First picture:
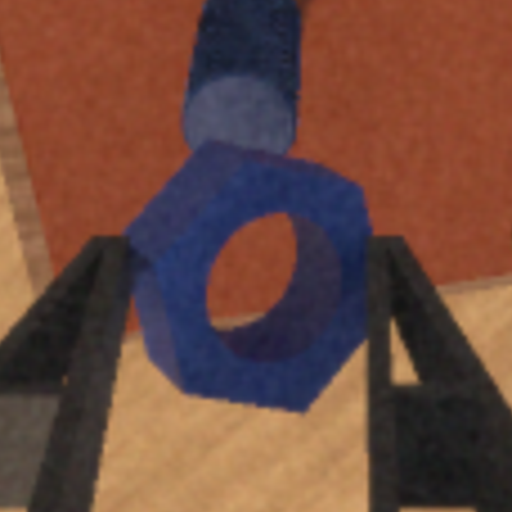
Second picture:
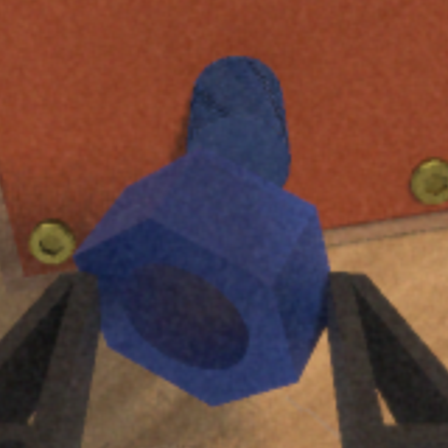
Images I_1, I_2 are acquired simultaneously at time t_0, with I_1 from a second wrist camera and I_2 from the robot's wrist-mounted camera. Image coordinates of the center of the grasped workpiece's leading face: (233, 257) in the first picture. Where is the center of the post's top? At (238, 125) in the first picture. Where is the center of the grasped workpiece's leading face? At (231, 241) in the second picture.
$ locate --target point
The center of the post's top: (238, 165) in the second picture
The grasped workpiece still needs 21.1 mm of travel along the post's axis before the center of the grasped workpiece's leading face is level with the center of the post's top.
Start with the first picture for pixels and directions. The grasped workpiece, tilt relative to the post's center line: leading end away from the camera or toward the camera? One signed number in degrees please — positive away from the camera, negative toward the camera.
21

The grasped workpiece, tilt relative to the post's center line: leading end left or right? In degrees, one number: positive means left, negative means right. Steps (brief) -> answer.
Leading end at (233, 257)
10 mm back along its center line: (274, 287)
If it were straight, that would be at (225, 326)
The difference has a component of 44.6 px right
At about 11.9 px/mm, that's 44.6 / 11.9 = 3.7 mm
Its rear end leans asin(3.7 / 10) = 22° that way, so its leading end points left
=> 22

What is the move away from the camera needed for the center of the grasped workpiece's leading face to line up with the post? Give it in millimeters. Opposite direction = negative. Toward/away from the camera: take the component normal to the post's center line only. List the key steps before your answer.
The first picture: leading end at (233, 257), post at (238, 125)
The second picture: leading end at (231, 241), post at (238, 165)
Let g be the gap along the axis, d the offset away from the first picture's camera, and s the offset to the right in the first picture
s ≈ 0.9 mm
In the first picture it looks 11.3 mm out along the axis: 0.5 g + 0.87 d = 11.3
In the second picture it looks 7.0 mm out along the axis: 0.38 g - 0.92 d - 0.12 s = 7.0
Solving: g = 21.0 mm, d = 0.9 mm
=> -0.9

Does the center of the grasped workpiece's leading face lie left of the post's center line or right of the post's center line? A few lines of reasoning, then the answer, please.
Leading end at (233, 257), post at (238, 125)
Gap along the axis ≈ 21.1 mm
Pushed straight on, it lands at (246, 135)
Its miss has a component of 8.5 px right
Scale that way ≈ 9.95 px/mm
Offset = 8.5 / 9.95 = 0.9 mm
=> right
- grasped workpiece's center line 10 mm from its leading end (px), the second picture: (184, 316)
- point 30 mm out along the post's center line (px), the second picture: (240, 300)
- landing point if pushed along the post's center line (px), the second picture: (231, 155)

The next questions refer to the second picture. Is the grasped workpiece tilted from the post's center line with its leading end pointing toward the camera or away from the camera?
toward

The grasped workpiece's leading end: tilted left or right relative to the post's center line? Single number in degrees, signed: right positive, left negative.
24

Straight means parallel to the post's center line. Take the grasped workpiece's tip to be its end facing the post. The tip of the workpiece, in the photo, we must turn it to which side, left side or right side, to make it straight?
left
